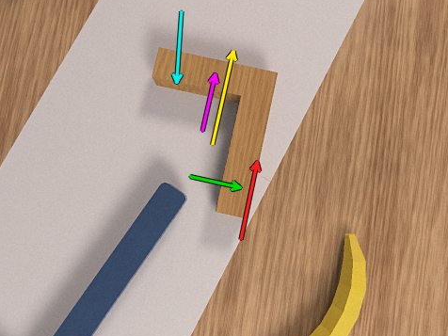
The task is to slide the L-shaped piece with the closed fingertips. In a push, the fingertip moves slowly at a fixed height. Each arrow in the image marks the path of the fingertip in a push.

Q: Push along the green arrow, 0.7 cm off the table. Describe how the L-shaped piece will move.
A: It slides, and turns counterclockwise by about 15° (seen from above).

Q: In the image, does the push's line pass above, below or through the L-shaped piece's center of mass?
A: Below it
